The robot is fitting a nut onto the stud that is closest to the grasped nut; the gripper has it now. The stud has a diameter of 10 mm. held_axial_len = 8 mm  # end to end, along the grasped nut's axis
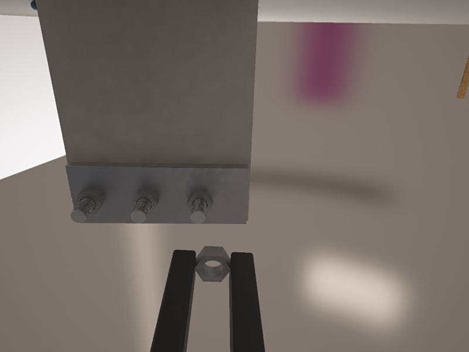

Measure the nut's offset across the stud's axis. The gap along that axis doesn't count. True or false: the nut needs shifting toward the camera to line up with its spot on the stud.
False

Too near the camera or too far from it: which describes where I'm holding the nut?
Too near the camera.

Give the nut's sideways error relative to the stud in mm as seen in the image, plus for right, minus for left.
+11.2 mm

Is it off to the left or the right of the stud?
right
